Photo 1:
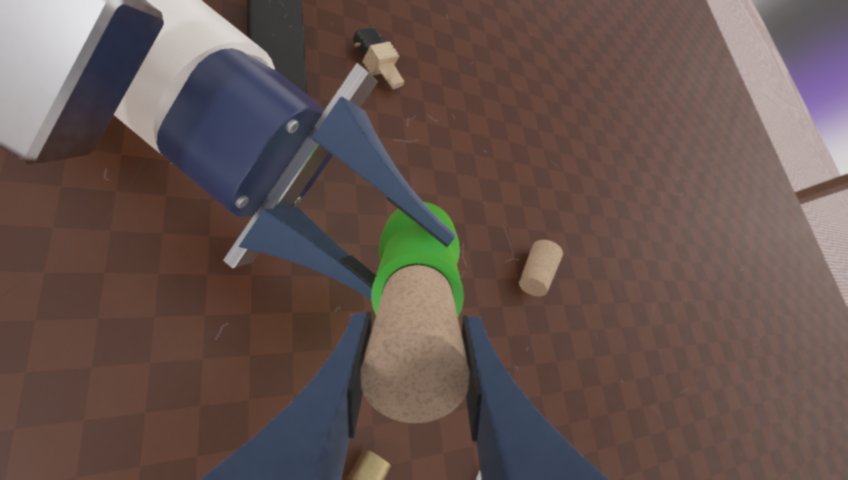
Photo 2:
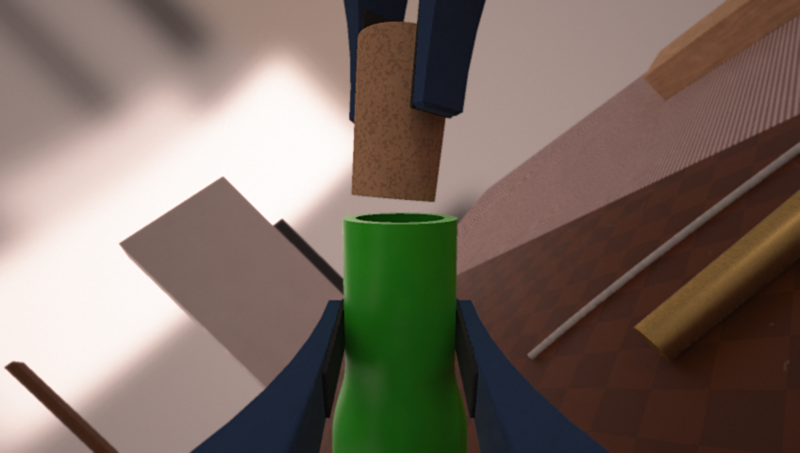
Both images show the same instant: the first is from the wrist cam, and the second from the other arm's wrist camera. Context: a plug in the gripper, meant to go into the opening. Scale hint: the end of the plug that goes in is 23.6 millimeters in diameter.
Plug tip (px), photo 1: [417, 297]
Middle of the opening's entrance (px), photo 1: [417, 297]
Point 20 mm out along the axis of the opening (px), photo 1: [416, 324]
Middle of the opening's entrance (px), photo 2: [399, 217]
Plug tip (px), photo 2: [393, 198]
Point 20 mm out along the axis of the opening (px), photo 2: [399, 141]
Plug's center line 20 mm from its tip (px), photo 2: [399, 121]
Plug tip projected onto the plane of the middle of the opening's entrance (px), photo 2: [393, 217]
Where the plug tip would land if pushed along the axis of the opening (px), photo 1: [417, 291]
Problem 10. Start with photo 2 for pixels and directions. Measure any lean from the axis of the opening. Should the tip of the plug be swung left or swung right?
It should be swung right.
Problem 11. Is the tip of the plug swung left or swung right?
It's swung left.
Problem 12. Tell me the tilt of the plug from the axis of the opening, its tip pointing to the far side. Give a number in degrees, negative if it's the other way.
-4
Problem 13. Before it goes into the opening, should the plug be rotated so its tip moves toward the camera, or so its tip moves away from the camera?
It should be rotated so its tip moves away from the camera.
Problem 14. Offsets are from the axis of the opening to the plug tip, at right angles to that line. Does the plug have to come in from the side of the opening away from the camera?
No
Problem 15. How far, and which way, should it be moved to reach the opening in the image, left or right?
2 mm right
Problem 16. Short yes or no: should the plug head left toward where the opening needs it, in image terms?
No
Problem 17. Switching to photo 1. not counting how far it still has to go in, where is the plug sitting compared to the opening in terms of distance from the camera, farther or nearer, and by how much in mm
nearer, 2 mm
